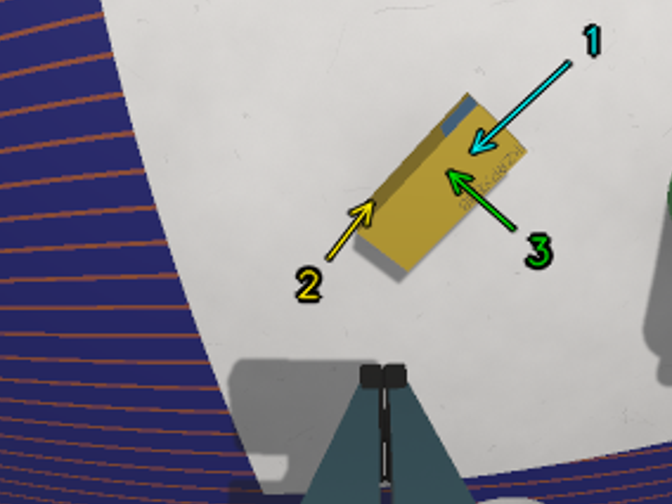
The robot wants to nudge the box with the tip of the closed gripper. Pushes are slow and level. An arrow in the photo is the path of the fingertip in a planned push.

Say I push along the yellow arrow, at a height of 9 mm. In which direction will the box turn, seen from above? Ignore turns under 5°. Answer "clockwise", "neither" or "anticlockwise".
clockwise
